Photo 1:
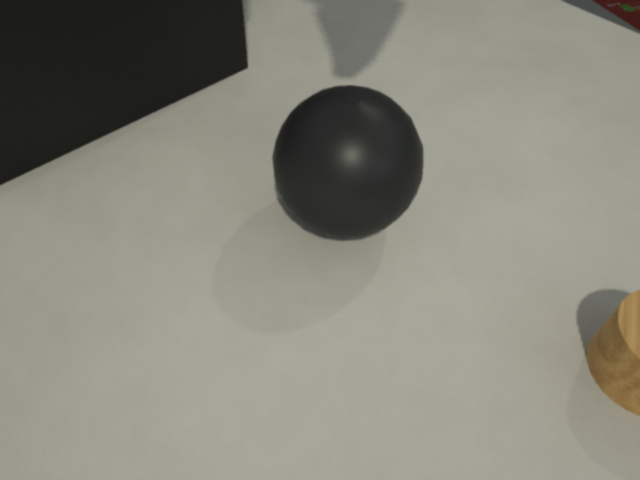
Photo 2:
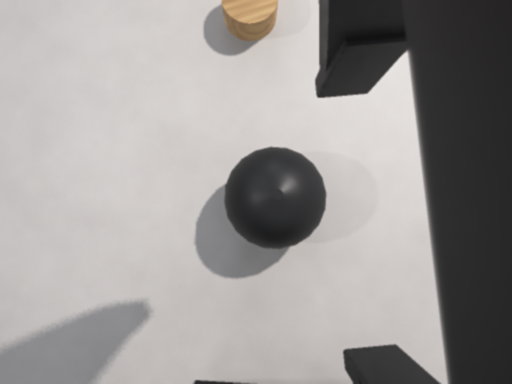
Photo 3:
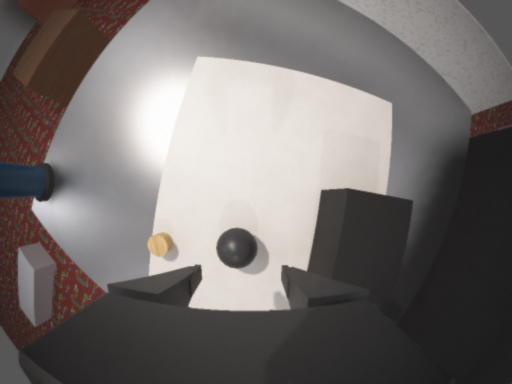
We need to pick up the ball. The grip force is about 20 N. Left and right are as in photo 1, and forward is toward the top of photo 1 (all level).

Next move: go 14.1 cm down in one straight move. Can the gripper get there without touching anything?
No.
